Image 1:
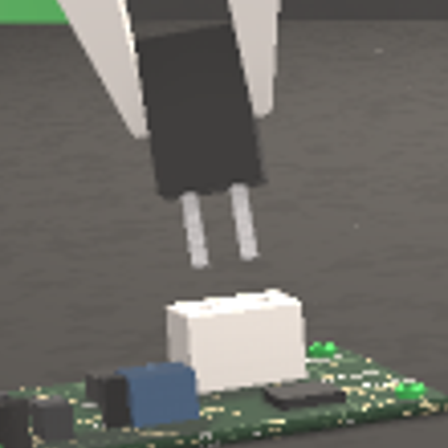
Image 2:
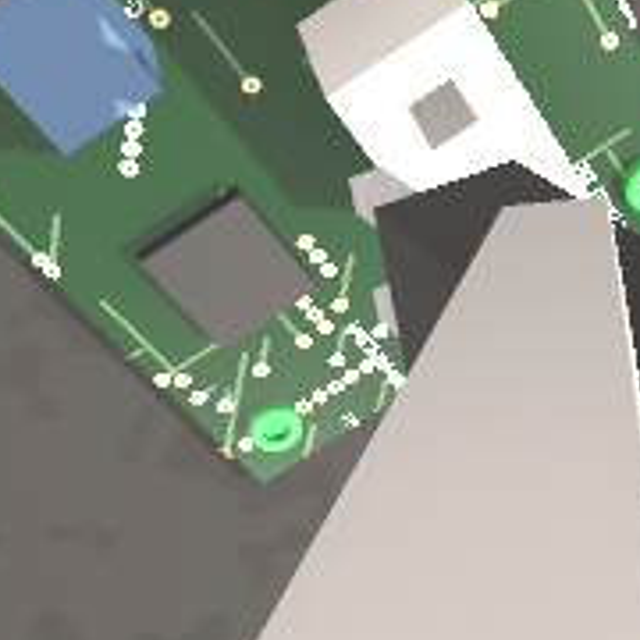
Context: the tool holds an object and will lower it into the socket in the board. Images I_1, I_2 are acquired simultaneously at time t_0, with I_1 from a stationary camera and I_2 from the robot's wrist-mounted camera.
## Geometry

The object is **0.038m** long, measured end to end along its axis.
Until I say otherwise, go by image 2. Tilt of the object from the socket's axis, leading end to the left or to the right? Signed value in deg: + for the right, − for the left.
-16
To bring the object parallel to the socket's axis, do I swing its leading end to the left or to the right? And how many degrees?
Right, 16°
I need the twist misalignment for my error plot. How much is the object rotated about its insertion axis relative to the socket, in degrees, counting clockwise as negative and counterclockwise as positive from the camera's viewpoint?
-24°
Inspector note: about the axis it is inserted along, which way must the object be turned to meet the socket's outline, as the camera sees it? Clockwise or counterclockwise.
counterclockwise
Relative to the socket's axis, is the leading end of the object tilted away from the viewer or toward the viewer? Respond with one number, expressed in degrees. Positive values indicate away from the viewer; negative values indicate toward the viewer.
+3
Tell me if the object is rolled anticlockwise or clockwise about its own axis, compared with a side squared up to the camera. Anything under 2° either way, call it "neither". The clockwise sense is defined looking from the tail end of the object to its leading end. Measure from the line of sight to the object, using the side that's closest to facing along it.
Clockwise
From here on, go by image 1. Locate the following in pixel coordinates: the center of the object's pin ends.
(225, 262)
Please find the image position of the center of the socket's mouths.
(232, 302)
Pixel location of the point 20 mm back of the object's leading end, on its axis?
(205, 140)
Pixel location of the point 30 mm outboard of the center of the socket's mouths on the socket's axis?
(218, 120)
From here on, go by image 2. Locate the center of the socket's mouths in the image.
(472, 160)
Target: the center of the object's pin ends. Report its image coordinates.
(381, 245)
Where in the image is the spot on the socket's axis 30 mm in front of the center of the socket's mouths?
(604, 411)
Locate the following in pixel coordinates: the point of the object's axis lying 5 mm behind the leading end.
(414, 272)
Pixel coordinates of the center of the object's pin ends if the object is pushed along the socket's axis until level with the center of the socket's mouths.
(357, 187)
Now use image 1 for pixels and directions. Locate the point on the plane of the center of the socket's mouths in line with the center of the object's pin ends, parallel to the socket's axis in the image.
(229, 312)
